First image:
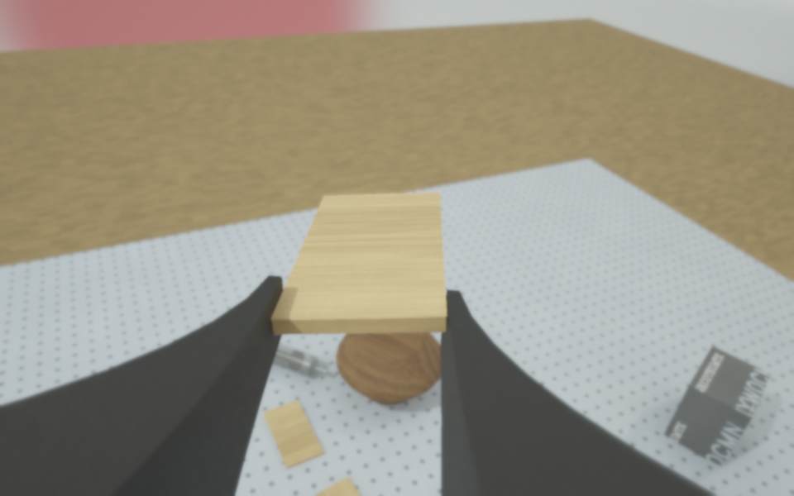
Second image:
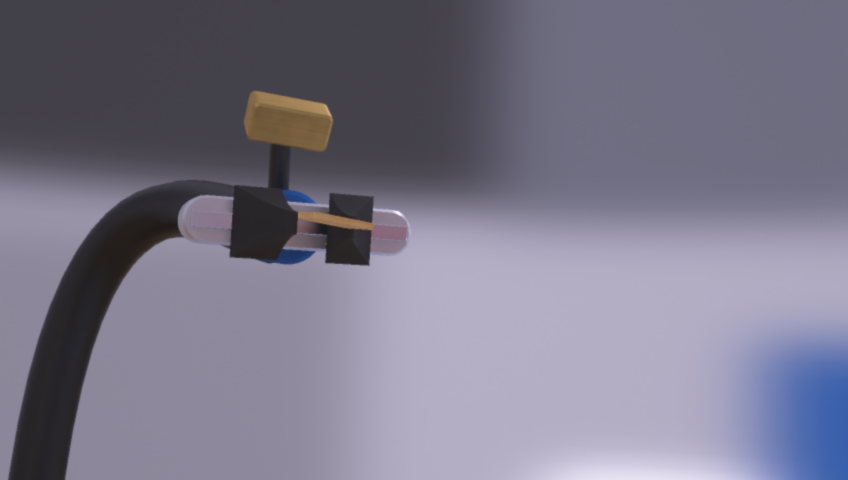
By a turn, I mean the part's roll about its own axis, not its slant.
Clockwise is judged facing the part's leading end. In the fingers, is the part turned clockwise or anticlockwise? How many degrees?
clockwise, 7°

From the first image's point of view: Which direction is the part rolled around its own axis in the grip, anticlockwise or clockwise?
anticlockwise

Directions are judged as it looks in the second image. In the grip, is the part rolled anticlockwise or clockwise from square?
clockwise
